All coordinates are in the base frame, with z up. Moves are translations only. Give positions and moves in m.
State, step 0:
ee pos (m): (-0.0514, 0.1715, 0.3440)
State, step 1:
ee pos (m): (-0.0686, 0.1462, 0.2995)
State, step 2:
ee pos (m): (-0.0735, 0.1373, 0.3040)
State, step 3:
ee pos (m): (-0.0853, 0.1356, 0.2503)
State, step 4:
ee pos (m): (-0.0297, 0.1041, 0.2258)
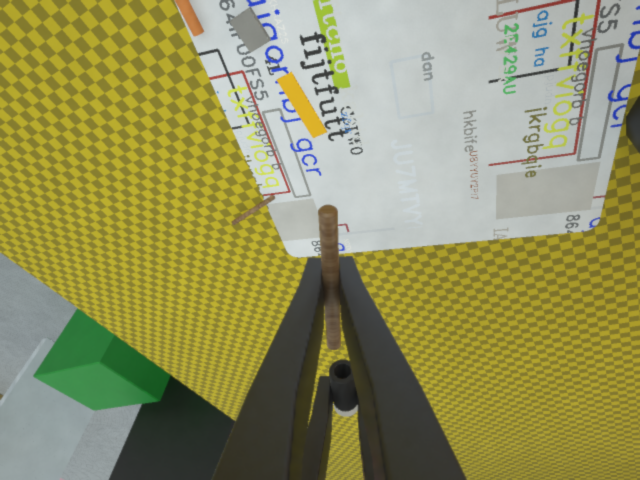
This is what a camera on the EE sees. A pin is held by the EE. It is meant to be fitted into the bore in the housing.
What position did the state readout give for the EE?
(-0.0297, 0.1041, 0.2258)
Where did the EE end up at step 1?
(-0.0686, 0.1462, 0.2995)
